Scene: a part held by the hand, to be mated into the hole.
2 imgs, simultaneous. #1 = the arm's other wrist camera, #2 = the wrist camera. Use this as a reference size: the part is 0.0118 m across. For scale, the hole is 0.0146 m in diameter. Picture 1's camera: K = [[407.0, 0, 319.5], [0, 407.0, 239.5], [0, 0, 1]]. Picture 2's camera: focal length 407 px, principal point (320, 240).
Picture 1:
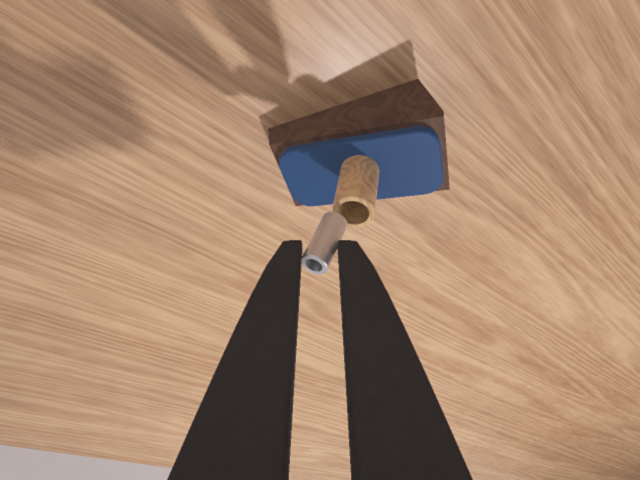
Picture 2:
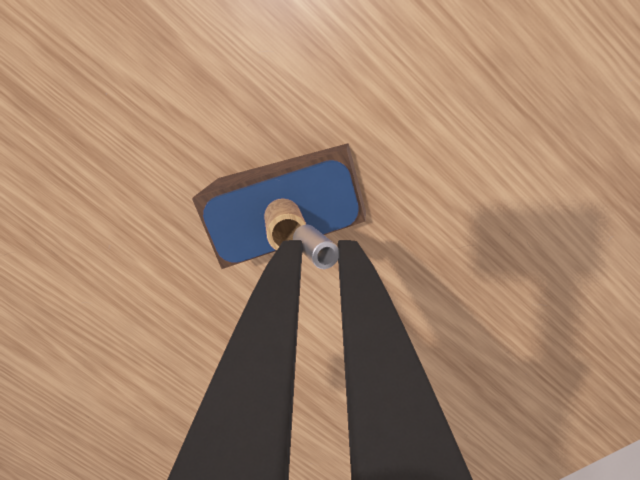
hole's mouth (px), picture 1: (353, 213)
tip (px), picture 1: (334, 221)
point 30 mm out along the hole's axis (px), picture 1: (345, 264)
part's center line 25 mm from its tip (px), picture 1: (314, 263)
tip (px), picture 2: (305, 237)
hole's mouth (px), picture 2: (287, 234)
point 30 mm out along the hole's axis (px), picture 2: (294, 257)
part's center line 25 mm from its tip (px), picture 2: (325, 254)
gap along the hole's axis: 6.6 mm
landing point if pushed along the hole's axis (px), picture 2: (303, 232)
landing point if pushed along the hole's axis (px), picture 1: (336, 211)

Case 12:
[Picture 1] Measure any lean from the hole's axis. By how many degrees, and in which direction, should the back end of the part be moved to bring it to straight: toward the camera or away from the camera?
1.9°, toward the camera

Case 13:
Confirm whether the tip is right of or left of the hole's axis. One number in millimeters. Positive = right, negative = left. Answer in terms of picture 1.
-7.4

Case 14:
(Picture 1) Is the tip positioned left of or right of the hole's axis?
left

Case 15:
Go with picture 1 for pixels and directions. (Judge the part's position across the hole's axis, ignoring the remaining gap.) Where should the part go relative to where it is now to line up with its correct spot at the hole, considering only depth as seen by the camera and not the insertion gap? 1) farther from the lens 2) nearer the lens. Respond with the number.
2

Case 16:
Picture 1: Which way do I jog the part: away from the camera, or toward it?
toward
